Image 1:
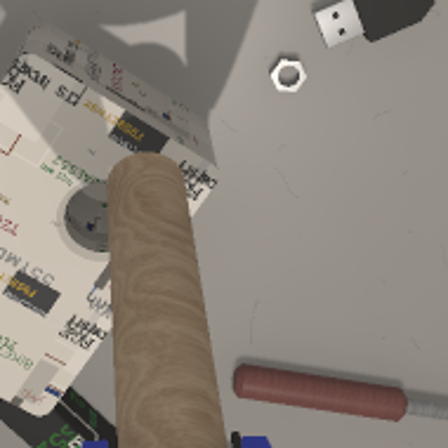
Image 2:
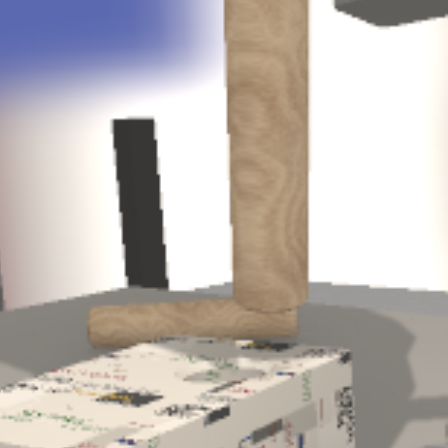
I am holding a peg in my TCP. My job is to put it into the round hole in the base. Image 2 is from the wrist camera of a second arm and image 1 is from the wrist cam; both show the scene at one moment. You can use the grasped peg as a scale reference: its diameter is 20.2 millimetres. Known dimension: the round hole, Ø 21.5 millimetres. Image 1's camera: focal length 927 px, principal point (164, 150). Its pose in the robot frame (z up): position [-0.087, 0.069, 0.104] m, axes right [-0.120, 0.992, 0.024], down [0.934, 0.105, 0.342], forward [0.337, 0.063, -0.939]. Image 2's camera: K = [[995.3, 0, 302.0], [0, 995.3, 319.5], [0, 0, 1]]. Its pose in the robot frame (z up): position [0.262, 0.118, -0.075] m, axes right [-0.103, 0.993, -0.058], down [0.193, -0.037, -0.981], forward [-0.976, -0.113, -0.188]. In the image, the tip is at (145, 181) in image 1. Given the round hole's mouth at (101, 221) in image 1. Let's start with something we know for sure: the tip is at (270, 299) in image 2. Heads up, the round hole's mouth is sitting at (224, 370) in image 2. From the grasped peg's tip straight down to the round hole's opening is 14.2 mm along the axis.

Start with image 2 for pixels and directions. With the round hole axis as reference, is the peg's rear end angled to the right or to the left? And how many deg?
2° right
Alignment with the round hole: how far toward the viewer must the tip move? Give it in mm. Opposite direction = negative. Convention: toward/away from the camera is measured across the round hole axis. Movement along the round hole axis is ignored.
+16.8
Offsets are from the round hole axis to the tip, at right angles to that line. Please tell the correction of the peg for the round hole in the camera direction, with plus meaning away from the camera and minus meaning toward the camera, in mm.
-16.8 mm
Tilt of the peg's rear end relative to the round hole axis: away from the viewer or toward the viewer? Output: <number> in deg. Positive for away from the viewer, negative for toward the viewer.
-14
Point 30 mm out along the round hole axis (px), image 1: (97, 270)
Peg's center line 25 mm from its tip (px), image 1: (151, 242)
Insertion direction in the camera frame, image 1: [-0.02, -0.34, 0.94]
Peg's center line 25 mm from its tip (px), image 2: (269, 210)
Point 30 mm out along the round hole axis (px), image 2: (216, 251)
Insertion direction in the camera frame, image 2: [0.06, 0.98, 0.19]
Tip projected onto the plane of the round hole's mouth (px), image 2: (274, 351)
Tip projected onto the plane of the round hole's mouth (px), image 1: (145, 162)
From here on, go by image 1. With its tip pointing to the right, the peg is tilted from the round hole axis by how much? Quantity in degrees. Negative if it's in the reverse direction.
-4
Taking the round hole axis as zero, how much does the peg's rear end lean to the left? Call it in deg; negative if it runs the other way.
-4
